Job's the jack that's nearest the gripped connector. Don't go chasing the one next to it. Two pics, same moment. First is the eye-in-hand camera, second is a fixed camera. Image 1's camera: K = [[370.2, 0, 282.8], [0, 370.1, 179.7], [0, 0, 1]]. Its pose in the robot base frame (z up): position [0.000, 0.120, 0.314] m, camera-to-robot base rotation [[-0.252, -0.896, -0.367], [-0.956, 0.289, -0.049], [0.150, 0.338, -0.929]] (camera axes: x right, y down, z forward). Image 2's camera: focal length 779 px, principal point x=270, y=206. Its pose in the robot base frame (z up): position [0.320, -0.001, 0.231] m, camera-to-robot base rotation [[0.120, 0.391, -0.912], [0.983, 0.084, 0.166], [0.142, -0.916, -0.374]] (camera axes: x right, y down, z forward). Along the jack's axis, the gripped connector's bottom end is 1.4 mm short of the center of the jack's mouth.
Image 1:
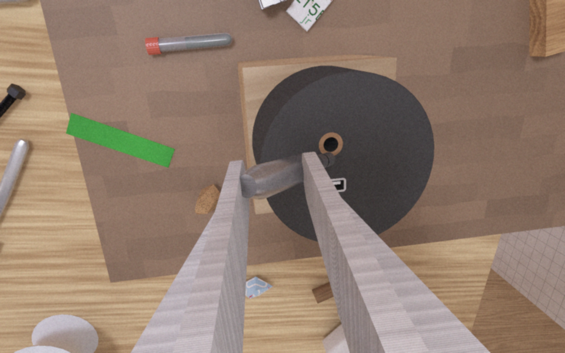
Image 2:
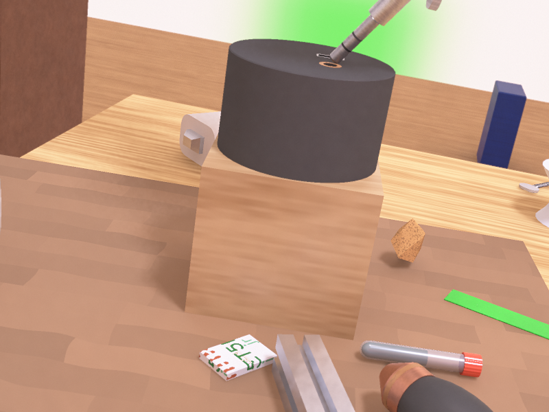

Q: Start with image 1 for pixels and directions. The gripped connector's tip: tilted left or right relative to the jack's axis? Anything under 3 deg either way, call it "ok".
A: Right
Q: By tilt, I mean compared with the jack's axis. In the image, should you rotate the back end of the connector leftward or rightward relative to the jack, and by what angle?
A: Rightward, 34.8°
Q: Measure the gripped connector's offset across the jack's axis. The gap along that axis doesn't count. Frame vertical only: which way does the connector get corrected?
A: Toward the top
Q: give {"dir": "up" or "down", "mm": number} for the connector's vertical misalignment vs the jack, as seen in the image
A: {"dir": "down", "mm": 6}
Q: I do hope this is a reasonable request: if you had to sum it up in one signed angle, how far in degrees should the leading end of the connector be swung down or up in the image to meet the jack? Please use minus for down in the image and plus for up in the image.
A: +8.6°
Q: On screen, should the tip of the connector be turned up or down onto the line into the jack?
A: up
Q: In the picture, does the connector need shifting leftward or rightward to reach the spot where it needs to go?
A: It needs shifting rightward.
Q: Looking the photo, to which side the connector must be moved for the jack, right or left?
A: Right
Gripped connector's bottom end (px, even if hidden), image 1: x=329, y=158
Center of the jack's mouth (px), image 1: x=330, y=144
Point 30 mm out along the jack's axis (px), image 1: x=352, y=164
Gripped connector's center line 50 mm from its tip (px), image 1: x=280, y=175
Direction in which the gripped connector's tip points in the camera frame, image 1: [0.44, -0.16, 0.88]
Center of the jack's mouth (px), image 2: x=330, y=64
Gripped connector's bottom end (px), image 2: x=333, y=59
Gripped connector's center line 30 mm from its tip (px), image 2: x=376, y=17
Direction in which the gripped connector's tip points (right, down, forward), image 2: [-0.65, 0.58, 0.48]
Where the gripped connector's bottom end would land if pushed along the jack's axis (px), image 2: x=332, y=62
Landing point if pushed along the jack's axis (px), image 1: x=328, y=158
